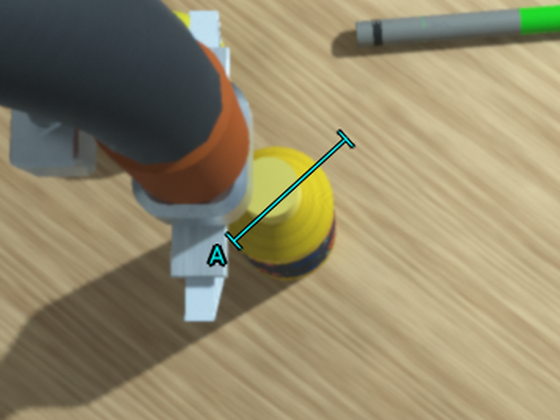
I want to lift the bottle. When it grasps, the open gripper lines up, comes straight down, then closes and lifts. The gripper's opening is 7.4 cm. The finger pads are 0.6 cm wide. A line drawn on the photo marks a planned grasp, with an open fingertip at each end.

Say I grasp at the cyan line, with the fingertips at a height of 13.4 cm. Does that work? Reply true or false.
true
